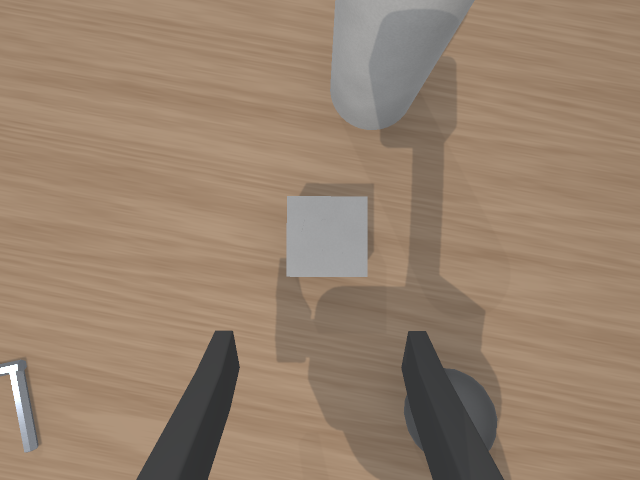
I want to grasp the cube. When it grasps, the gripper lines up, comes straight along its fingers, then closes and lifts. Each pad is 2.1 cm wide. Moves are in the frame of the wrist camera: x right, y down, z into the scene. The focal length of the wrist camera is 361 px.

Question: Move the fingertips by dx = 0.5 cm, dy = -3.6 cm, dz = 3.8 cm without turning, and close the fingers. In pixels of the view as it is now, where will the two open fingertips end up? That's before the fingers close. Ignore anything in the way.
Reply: (265, 249) and (395, 249)

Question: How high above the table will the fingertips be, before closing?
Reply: 3.4 cm

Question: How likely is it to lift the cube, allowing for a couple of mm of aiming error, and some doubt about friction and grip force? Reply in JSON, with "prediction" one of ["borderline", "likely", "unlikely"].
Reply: {"prediction": "likely"}

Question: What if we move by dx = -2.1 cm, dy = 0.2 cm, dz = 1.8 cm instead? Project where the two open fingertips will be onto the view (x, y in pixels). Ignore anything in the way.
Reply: (197, 340) and (344, 340)

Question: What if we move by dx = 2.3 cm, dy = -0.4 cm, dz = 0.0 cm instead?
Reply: (298, 338) and (465, 338)

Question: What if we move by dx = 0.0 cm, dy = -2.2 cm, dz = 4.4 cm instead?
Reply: (257, 277) and (383, 277)

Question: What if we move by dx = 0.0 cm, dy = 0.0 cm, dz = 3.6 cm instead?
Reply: (254, 326) and (386, 327)

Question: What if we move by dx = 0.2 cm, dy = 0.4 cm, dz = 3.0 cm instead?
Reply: (257, 339) and (394, 339)

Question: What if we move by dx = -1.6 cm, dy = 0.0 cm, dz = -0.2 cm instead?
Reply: (190, 352) and (361, 352)
